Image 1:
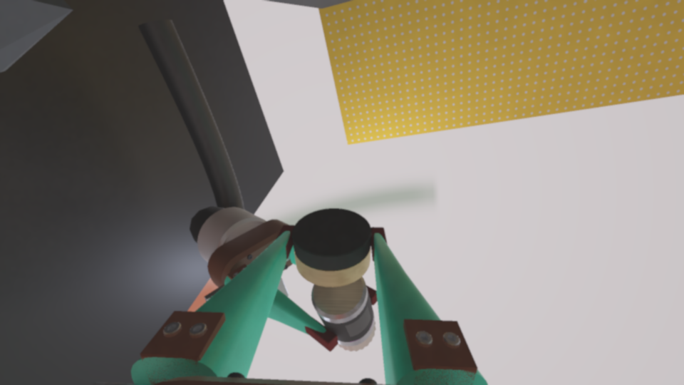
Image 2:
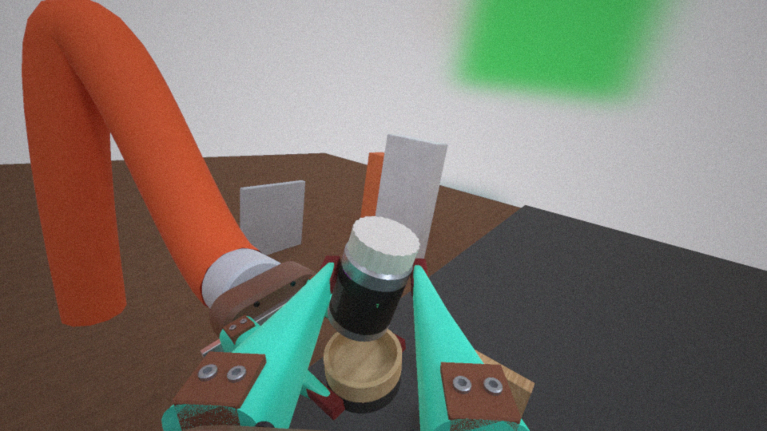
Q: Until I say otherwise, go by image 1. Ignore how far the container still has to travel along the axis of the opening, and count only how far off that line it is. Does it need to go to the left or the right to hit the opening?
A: left
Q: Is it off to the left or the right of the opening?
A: right
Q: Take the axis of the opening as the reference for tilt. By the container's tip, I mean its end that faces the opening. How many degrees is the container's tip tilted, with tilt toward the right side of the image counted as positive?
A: -11°
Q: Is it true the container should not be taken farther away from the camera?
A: No
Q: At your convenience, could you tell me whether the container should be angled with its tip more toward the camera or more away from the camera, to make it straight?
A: Away
